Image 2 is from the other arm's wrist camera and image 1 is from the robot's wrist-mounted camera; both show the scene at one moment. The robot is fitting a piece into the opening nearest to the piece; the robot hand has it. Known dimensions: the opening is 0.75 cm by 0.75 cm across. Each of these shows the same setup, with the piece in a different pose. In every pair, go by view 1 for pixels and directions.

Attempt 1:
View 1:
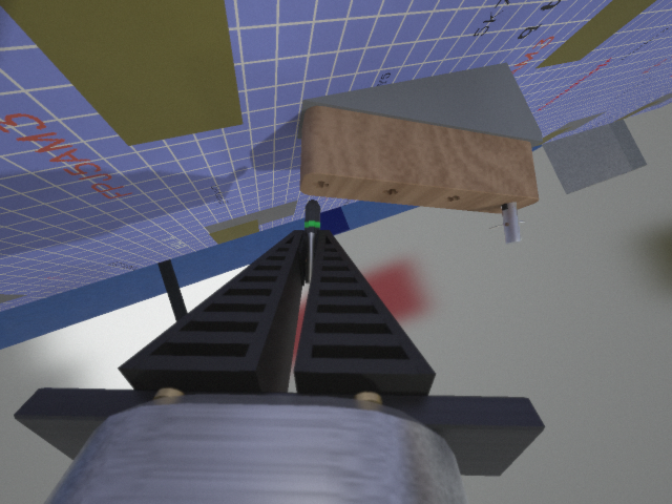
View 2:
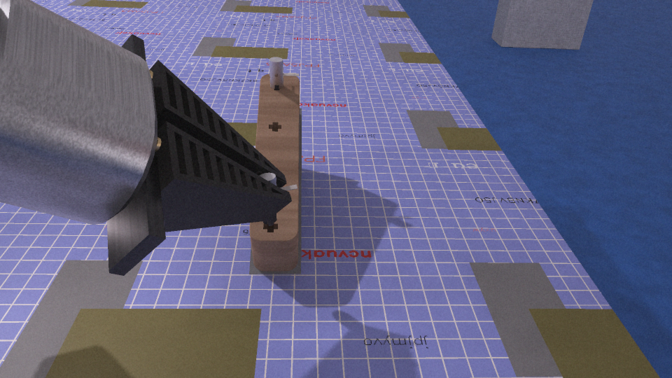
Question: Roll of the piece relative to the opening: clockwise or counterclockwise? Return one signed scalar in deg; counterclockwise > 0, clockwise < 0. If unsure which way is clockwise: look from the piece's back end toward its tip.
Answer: 15

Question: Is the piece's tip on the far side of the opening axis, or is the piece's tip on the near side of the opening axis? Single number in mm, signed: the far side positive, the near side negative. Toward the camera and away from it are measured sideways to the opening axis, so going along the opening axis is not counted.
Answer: -0.5

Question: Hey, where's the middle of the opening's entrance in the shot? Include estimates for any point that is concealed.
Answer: (320, 184)

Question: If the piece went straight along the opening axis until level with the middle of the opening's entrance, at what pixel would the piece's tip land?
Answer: (313, 183)

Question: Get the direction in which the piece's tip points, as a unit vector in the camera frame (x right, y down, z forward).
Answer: [0.01, -0.98, 0.19]

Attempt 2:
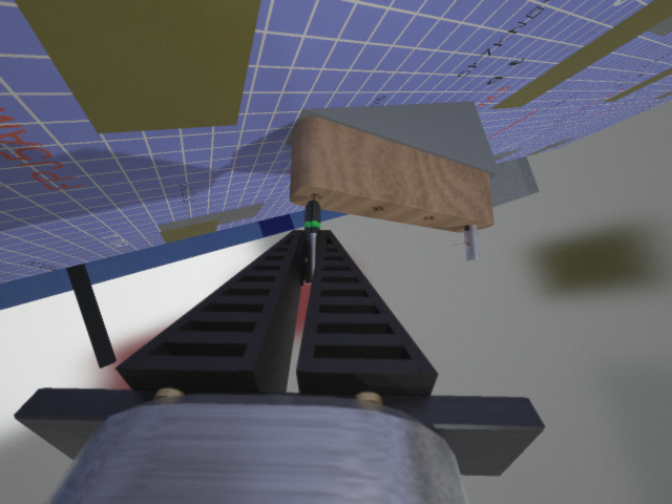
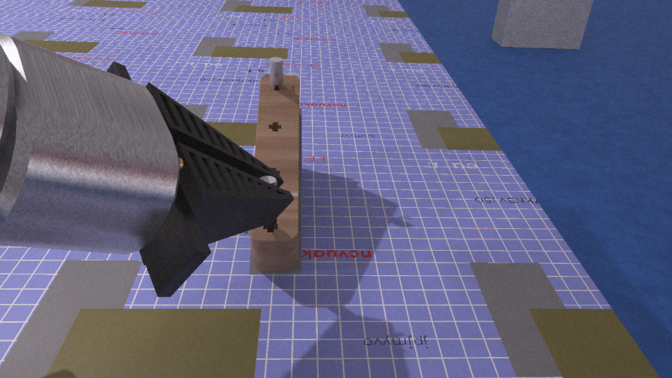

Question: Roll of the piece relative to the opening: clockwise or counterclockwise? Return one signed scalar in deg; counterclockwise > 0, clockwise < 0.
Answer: 0

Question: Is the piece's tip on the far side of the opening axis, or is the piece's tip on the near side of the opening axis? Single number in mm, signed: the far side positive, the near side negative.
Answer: -0.1

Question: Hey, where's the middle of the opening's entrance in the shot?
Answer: (313, 196)

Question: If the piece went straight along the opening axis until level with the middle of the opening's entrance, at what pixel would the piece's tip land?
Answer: (313, 196)

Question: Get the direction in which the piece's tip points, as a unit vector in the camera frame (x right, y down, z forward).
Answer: [0.01, -0.98, 0.19]

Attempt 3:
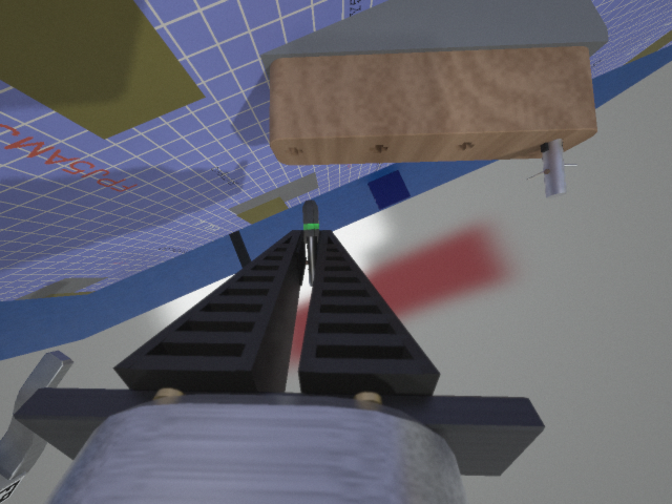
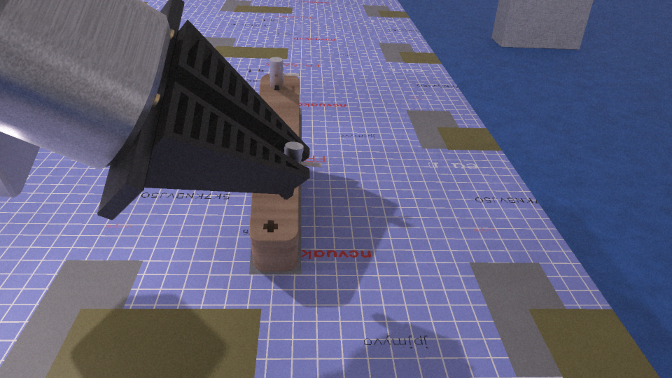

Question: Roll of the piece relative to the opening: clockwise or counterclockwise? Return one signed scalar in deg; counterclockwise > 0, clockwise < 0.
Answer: 0

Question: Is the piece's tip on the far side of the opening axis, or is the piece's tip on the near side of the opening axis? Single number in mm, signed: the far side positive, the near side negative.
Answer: 6.9

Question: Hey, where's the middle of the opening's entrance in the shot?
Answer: (293, 151)

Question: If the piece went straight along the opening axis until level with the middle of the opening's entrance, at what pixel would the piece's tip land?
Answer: (309, 159)

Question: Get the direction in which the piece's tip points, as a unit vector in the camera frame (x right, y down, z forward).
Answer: [-0.05, -1.00, -0.03]

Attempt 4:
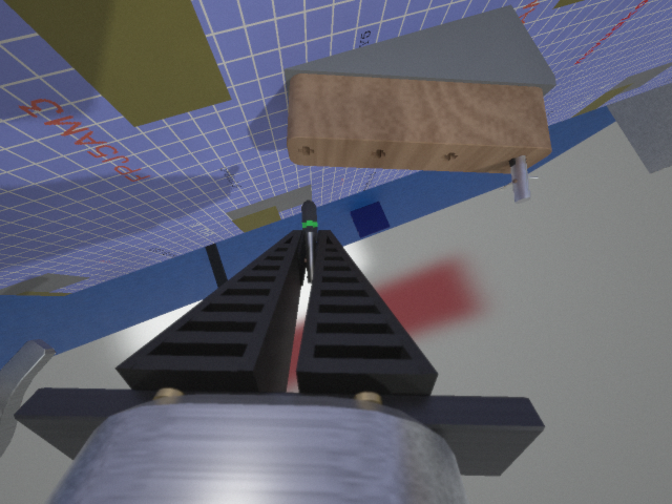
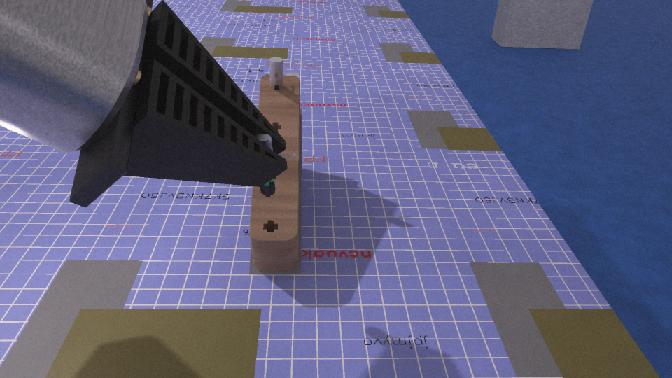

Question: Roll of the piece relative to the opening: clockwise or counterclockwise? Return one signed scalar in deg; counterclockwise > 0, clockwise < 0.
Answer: 0

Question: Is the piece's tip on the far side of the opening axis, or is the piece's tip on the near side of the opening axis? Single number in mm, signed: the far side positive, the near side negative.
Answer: -0.3

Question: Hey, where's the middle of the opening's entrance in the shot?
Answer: (306, 151)

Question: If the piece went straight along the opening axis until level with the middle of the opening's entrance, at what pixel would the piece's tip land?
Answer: (310, 151)

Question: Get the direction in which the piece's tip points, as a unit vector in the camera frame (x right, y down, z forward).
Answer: [-0.07, -0.97, 0.23]

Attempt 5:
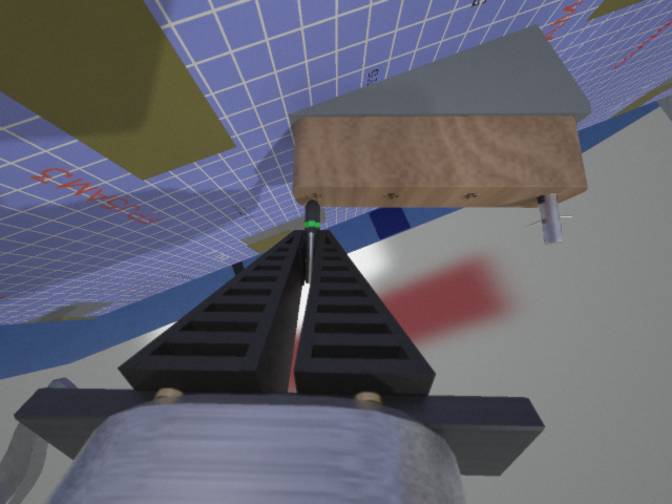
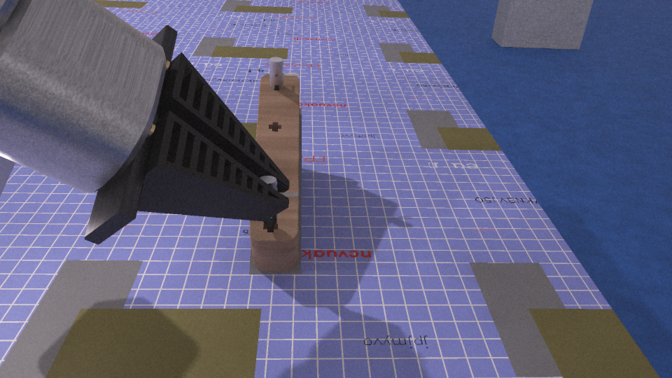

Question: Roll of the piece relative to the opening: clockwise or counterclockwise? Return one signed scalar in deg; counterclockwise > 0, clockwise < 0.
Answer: 0

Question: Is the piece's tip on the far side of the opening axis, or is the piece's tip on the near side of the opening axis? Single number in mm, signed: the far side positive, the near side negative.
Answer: 0.0

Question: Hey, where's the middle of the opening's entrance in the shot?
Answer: (313, 196)

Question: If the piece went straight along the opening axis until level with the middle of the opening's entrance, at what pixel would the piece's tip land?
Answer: (313, 196)

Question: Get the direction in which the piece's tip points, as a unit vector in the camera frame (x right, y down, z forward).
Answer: [0.01, -0.98, 0.19]

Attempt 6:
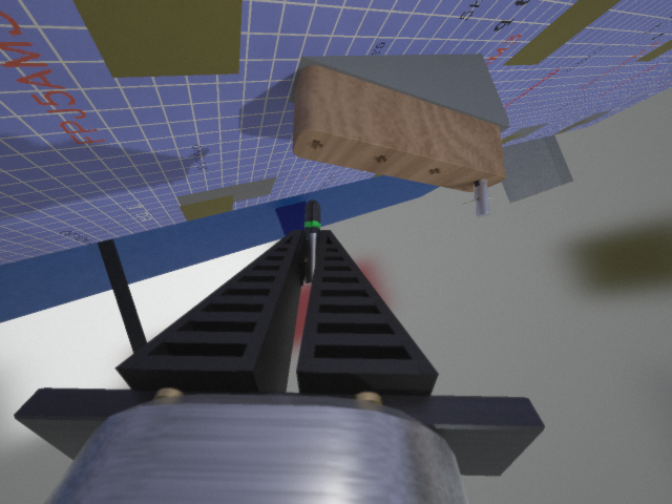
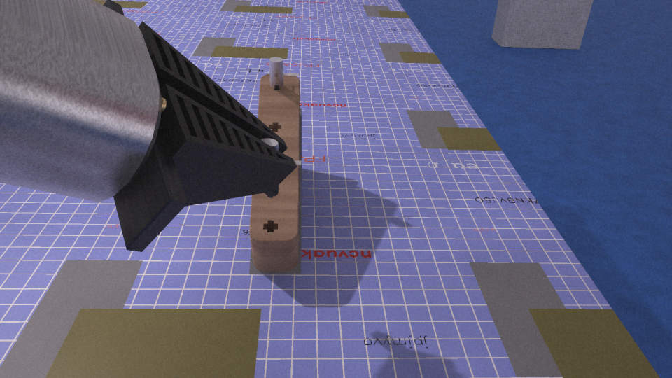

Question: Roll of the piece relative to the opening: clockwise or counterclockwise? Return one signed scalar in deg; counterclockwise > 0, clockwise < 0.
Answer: -6

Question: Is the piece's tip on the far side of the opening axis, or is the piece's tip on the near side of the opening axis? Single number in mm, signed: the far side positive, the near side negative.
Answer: 1.4

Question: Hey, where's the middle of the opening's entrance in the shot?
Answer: (314, 144)

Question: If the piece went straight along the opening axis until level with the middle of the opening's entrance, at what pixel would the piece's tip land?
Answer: (314, 146)

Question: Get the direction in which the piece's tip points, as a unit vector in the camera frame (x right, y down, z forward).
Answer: [0.01, -0.98, 0.19]
